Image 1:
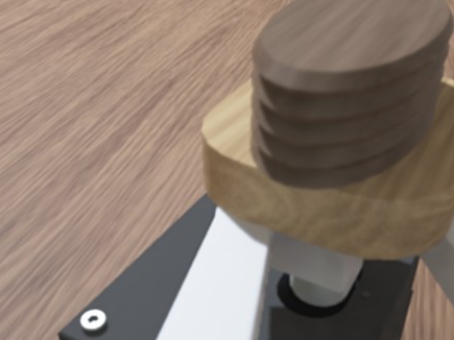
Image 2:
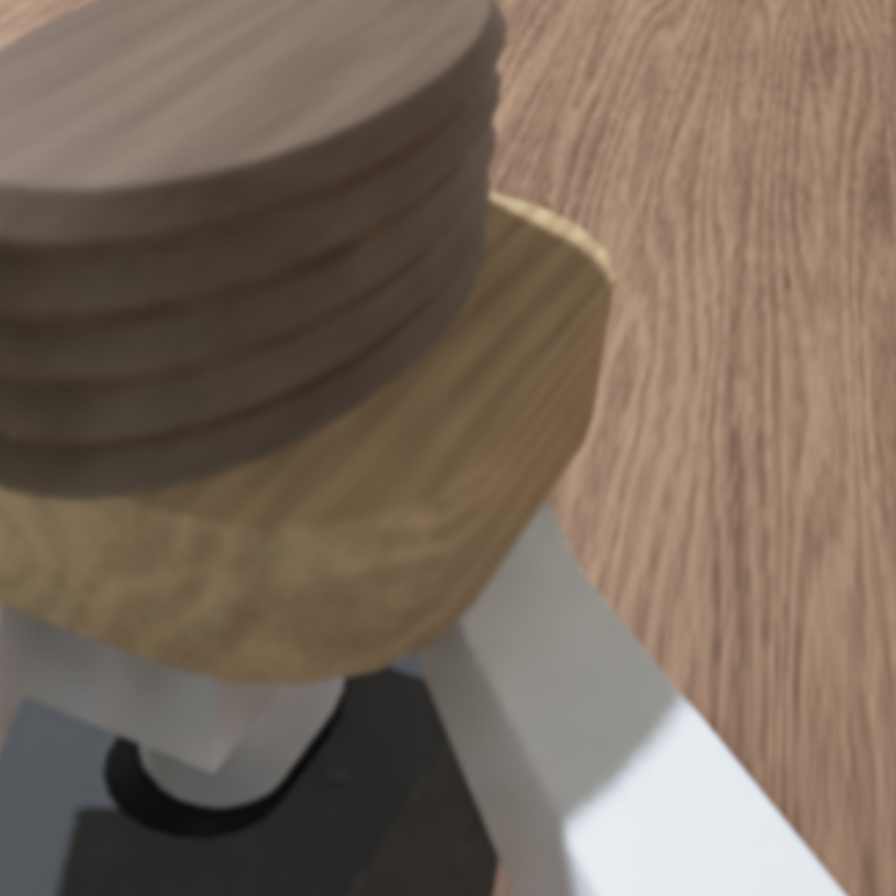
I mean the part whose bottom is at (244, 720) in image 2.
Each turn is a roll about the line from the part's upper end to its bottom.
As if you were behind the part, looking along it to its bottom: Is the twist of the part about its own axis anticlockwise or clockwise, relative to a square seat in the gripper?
Clockwise
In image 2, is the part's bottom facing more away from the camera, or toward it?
Away
